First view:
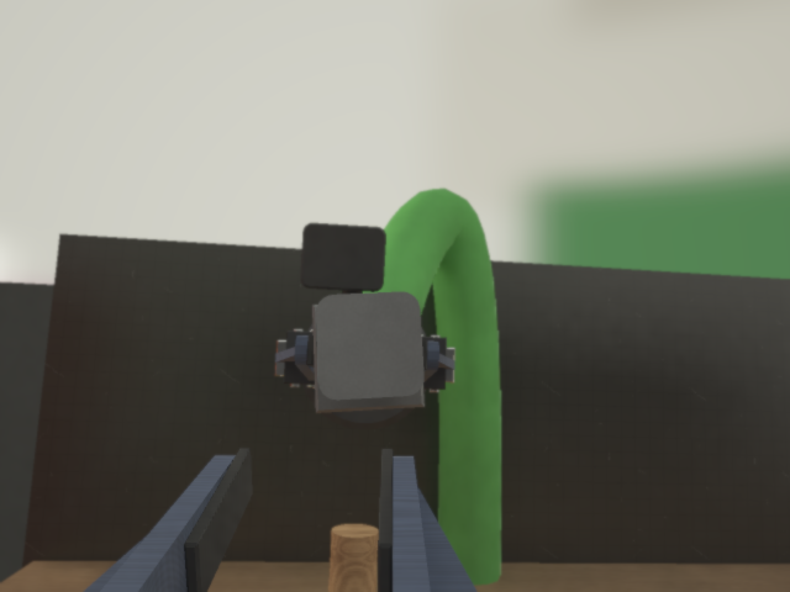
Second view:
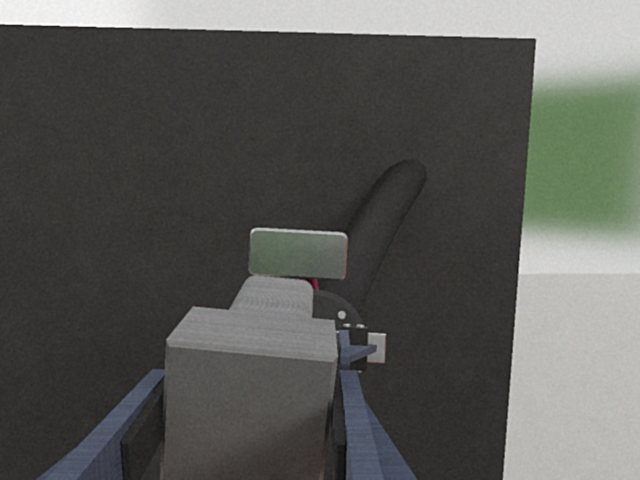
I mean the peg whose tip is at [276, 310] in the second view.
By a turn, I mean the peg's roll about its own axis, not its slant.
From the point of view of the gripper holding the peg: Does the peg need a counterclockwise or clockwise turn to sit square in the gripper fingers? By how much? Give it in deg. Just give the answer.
counterclockwise, 5°
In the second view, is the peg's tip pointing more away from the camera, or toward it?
away
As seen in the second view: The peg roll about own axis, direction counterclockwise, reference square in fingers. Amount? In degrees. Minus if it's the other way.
-5
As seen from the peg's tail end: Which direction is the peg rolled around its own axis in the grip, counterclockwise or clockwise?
clockwise
